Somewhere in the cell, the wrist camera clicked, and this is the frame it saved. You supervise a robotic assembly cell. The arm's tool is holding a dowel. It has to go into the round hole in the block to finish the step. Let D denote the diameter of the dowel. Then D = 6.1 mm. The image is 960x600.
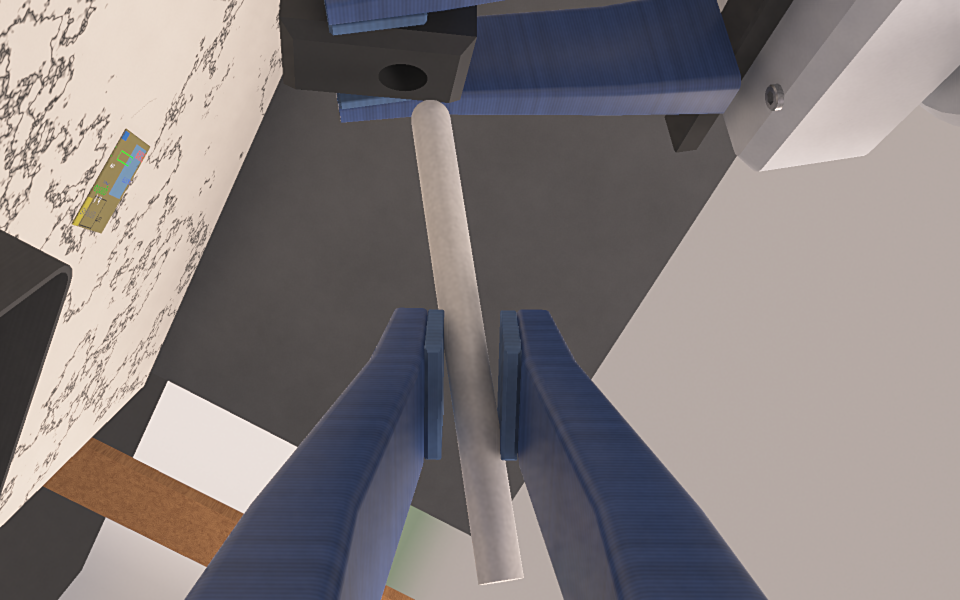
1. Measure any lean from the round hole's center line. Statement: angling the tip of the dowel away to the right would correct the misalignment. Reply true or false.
true
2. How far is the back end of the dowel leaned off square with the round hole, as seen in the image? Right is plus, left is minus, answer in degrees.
9.0°
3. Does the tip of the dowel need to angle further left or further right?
Further right
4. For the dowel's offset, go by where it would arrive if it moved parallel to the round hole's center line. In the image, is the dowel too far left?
No
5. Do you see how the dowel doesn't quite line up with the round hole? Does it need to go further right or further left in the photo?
It needs to go further left.
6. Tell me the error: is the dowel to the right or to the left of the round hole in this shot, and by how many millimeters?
To the right, 4.2 millimeters
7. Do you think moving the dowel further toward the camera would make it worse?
Yes
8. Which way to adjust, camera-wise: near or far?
Far.
